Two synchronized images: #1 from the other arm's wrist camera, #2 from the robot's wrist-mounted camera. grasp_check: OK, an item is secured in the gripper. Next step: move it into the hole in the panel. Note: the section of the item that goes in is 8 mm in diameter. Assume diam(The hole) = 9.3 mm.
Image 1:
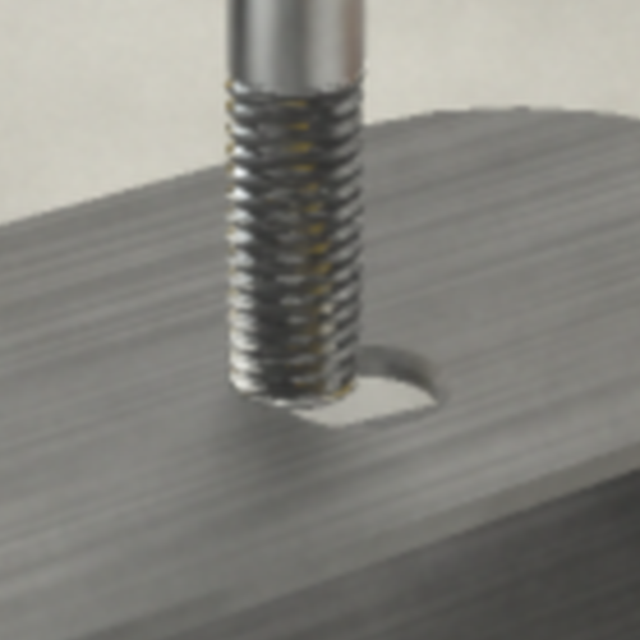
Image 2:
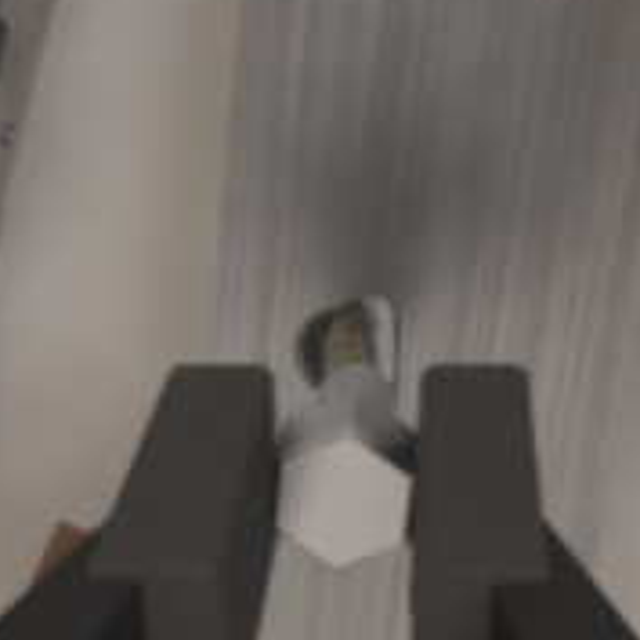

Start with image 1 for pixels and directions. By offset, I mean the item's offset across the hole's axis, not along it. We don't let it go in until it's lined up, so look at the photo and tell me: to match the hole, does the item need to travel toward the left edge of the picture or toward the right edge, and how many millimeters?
Toward the right edge, 4.1 mm
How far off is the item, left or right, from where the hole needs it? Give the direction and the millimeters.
4.1 mm left
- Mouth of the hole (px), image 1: x=362, y=385
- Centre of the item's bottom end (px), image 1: x=293, y=381
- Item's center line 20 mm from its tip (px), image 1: x=295, y=59
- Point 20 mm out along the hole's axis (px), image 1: x=368, y=63
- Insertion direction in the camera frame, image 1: [0.00, 0.84, 0.55]
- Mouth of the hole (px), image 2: x=341, y=352
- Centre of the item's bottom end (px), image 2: x=367, y=328
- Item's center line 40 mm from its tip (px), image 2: x=343, y=497
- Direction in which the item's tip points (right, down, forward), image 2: [0.00, -0.34, 0.94]
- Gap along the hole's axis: 0.1 mm
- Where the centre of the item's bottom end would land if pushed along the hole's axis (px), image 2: x=367, y=328
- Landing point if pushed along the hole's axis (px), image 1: x=293, y=383
